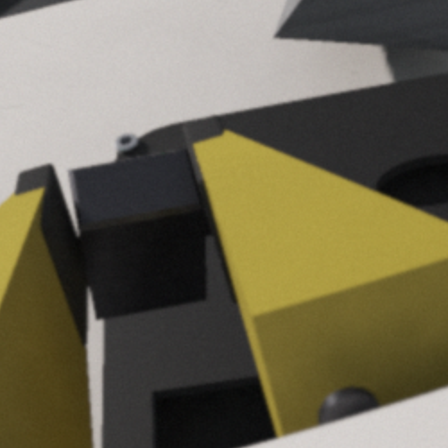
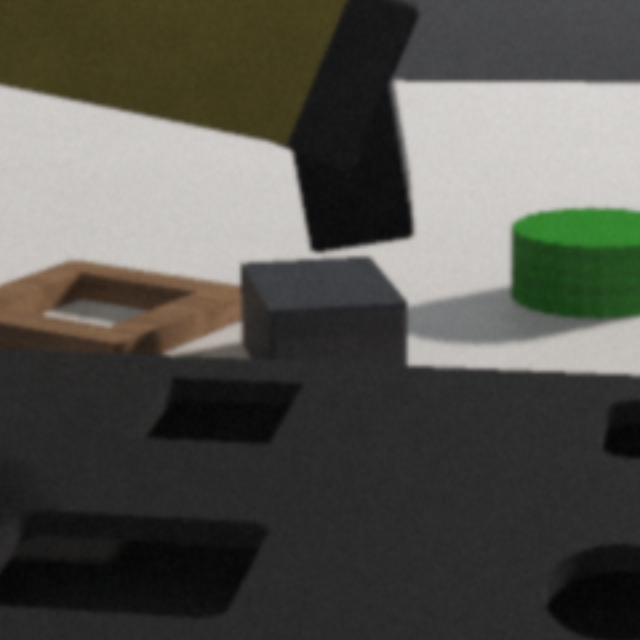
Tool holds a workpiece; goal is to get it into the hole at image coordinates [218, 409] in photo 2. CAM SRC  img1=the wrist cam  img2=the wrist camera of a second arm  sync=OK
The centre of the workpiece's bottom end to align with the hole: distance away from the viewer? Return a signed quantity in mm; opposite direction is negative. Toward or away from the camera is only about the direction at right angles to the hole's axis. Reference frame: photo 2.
-4.9

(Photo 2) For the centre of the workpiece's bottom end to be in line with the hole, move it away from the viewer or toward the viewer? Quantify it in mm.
4.9 mm toward

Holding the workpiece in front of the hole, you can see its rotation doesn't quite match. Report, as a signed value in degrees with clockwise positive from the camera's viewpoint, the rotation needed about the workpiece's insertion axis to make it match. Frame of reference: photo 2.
+8.2 degrees

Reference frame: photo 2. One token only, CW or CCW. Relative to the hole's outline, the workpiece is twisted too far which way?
CCW

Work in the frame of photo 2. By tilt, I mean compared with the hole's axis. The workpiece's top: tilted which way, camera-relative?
Toward the camera.

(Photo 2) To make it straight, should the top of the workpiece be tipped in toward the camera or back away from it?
It should be tipped 8.4 degrees back away from the camera.

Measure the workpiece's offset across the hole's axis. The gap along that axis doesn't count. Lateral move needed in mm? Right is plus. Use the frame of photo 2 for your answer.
-17.5 mm

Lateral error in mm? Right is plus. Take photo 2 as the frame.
17.5 mm

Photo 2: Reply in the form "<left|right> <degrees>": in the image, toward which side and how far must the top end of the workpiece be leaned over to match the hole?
right 9.4
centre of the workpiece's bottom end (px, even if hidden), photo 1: (145, 283)
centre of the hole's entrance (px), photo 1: (216, 420)
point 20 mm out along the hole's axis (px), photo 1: (195, 360)
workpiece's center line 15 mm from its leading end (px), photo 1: (140, 236)
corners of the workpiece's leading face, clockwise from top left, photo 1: (91, 268), (188, 250), (201, 299), (100, 318)
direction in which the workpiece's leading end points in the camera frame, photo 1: [0.09, 0.60, 0.80]
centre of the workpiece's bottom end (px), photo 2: (362, 217)
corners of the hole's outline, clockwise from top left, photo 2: (171, 377), (304, 383), (269, 444), (127, 437)
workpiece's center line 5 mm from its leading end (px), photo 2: (355, 178)
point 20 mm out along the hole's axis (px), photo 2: (215, 248)
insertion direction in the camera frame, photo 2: [0.03, 0.96, 0.27]
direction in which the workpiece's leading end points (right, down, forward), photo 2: [0.20, 0.90, 0.39]
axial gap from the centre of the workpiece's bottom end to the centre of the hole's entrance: 22.3 mm
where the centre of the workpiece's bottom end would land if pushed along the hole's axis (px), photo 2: (363, 395)
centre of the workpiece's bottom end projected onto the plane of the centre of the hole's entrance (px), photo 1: (171, 354)

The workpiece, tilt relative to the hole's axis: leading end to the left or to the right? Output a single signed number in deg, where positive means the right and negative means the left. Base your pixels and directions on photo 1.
-7.7

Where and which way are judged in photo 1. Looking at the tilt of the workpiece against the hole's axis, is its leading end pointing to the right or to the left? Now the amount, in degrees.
7.7° left
